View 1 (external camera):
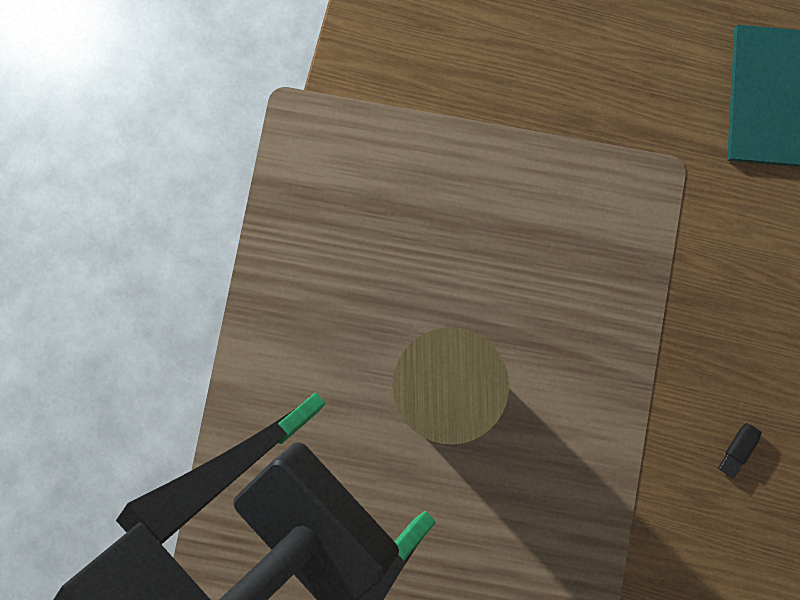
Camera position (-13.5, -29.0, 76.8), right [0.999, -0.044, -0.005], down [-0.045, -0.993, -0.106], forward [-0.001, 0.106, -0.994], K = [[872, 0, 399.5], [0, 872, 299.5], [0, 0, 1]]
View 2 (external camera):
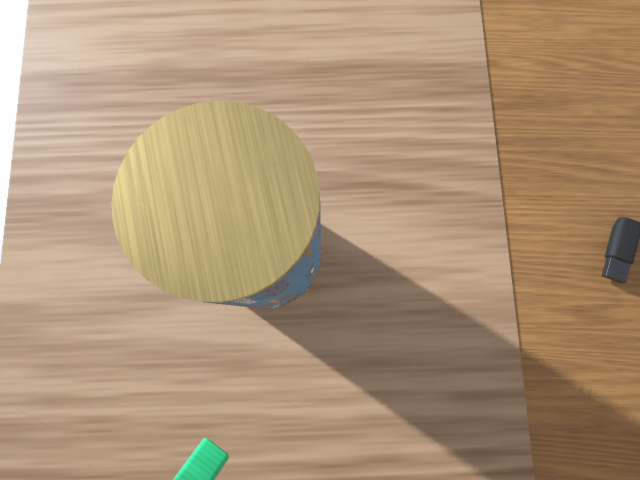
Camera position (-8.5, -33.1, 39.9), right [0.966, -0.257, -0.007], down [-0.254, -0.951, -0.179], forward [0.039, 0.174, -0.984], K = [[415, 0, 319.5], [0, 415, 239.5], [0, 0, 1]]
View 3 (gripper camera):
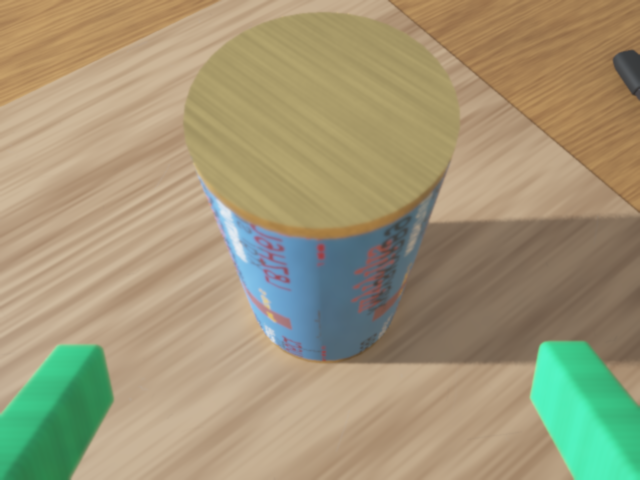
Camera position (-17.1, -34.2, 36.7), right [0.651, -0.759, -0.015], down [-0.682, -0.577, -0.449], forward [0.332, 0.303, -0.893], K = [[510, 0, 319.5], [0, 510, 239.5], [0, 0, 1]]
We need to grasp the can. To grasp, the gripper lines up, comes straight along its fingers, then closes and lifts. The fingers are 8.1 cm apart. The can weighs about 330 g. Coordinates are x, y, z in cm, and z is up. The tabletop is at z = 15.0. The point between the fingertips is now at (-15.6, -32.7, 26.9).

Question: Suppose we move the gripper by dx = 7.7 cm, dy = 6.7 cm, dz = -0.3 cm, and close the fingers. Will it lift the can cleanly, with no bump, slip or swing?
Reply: No
